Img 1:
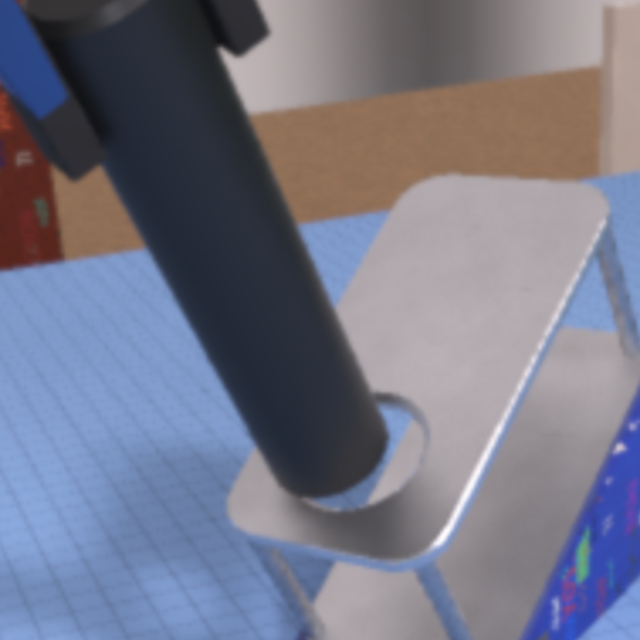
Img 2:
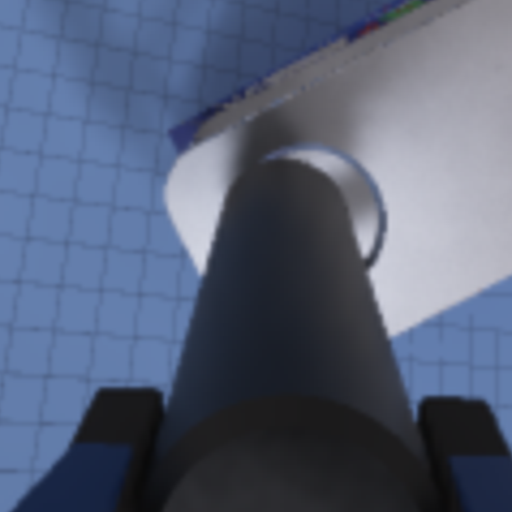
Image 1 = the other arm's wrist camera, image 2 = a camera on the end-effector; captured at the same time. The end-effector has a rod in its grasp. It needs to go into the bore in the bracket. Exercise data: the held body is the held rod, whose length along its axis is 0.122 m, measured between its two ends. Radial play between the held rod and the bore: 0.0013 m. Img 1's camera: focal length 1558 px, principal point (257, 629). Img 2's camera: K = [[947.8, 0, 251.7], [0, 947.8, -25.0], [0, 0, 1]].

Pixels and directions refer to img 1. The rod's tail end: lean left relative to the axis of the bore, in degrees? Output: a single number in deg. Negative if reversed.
-1
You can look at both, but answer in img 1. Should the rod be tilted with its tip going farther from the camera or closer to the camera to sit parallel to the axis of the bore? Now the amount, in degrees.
0 degrees
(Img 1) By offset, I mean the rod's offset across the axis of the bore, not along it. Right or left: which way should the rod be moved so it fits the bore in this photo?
right
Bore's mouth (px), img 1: (356, 449)
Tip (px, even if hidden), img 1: (331, 454)
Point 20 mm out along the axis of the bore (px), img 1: (327, 390)
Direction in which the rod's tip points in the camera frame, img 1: [0.35, 0.54, 0.76]
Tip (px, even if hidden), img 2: (284, 220)
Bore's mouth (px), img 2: (309, 221)
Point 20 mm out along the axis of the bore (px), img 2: (310, 245)
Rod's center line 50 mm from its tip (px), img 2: (285, 294)
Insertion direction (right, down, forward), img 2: [0.04, 0.02, 1.00]
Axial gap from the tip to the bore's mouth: 3 mm
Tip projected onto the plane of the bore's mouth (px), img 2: (284, 217)
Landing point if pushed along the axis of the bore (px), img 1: (336, 462)
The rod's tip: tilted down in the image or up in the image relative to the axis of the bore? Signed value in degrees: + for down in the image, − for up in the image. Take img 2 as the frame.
0
